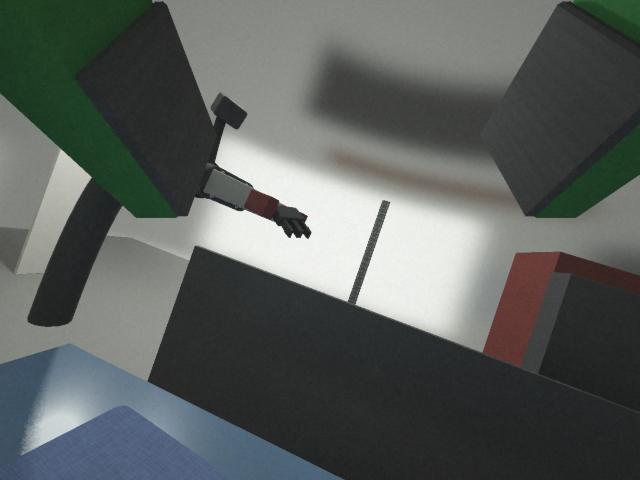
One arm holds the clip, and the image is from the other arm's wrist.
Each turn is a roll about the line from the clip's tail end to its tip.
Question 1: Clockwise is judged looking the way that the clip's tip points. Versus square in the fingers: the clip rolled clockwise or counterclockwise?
Clockwise
